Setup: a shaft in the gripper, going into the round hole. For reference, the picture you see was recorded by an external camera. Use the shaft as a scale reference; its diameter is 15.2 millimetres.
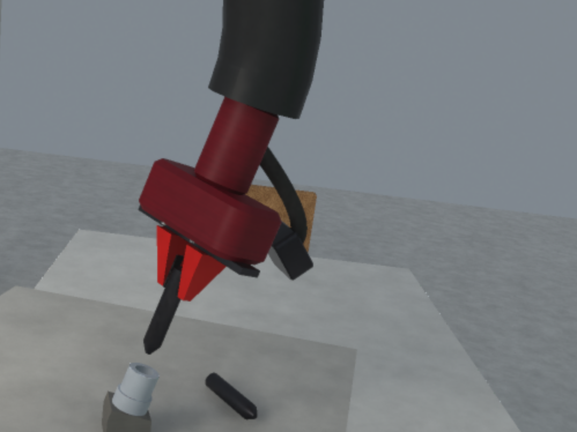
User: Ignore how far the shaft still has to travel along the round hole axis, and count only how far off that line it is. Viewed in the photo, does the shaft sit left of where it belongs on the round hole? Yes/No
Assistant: Yes
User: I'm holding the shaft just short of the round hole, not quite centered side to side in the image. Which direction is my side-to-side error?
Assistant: Leftward.
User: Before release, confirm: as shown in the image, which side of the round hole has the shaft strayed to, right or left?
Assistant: Left
